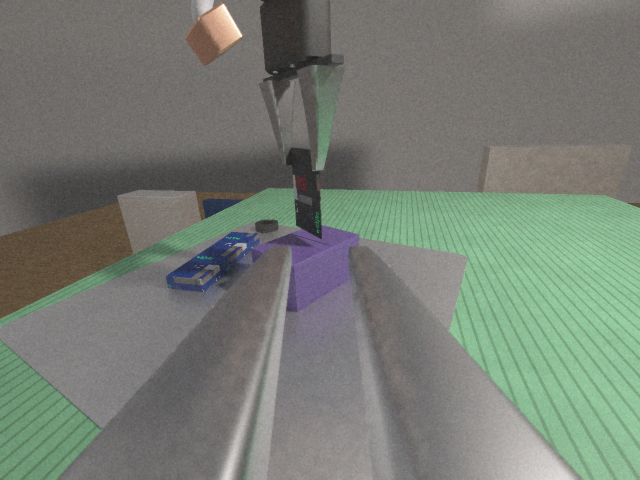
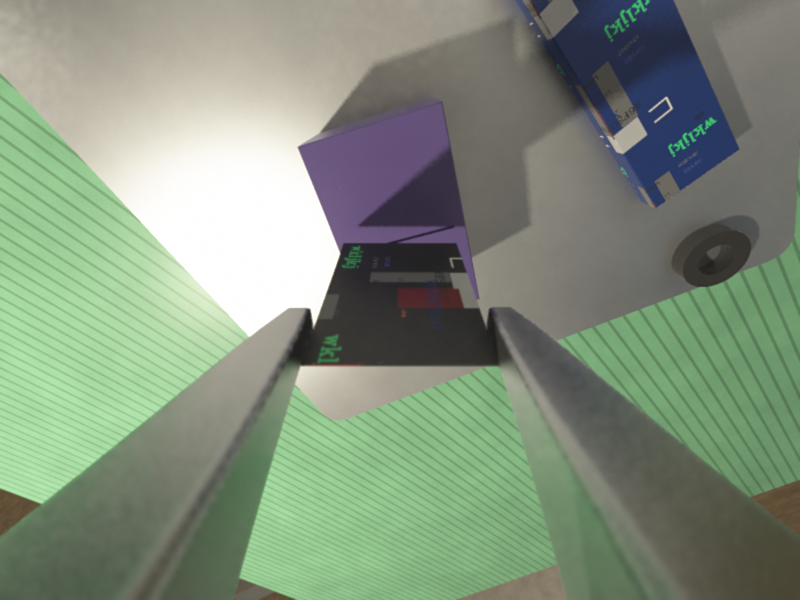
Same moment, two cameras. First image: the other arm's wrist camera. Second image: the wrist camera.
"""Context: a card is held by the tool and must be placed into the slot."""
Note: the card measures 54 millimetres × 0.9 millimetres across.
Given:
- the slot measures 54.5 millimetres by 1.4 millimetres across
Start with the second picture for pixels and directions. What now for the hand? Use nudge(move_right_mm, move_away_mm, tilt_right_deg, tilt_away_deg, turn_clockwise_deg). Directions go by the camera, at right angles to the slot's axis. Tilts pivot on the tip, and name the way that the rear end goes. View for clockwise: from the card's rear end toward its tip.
nudge(0.6, 2.1, 0, 0, -16)

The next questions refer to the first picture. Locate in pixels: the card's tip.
(308, 232)

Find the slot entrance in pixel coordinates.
(310, 239)

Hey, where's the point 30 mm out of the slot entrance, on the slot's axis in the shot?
(308, 213)

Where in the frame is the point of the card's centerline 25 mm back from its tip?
(307, 209)

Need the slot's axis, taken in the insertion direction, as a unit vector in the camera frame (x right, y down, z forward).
[0.03, 0.93, 0.36]

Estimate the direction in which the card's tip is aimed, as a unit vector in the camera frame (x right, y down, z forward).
[0.03, 0.93, 0.36]

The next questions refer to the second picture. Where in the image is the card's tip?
(400, 243)

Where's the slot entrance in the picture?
(401, 240)

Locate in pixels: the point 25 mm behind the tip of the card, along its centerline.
(400, 266)

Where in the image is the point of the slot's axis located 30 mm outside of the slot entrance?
(401, 266)

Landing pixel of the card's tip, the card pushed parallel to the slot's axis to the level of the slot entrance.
(400, 236)

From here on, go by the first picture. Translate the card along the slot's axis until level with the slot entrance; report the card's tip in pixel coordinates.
(308, 240)
